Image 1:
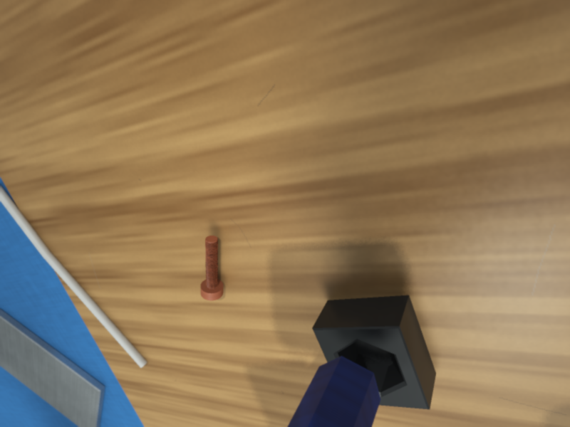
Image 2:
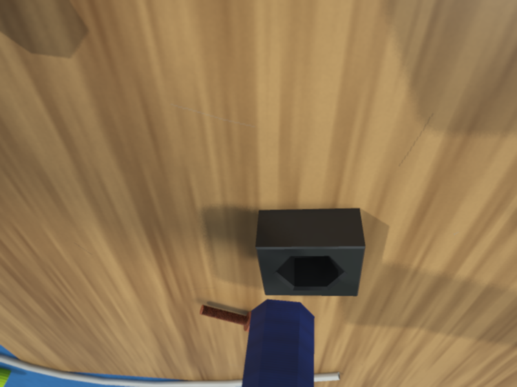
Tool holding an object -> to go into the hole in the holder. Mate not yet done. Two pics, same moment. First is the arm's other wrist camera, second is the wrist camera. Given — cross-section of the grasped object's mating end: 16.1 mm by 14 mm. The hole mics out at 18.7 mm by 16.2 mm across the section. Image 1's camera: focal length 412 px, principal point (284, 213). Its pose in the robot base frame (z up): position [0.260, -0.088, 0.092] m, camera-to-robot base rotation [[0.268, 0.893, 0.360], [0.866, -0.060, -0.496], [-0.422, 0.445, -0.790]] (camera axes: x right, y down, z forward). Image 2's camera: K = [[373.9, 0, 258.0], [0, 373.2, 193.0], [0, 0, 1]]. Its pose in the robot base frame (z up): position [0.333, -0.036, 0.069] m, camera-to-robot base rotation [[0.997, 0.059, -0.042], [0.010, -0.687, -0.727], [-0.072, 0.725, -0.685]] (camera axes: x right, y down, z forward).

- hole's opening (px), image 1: (369, 368)
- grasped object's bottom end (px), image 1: (349, 382)
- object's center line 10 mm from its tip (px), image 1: (335, 415)
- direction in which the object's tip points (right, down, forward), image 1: [0.44, -0.41, 0.80]
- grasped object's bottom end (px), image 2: (282, 313)
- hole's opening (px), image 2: (310, 274)
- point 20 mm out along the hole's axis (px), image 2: (311, 347)
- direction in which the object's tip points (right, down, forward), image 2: [0.11, -0.73, 0.68]
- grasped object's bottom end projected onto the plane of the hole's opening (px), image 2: (283, 273)
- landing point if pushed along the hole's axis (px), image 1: (362, 348)
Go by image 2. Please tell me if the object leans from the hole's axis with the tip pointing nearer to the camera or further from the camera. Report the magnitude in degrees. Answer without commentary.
0°
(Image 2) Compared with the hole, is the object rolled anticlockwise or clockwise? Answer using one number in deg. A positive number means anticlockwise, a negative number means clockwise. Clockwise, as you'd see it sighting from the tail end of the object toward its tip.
-6
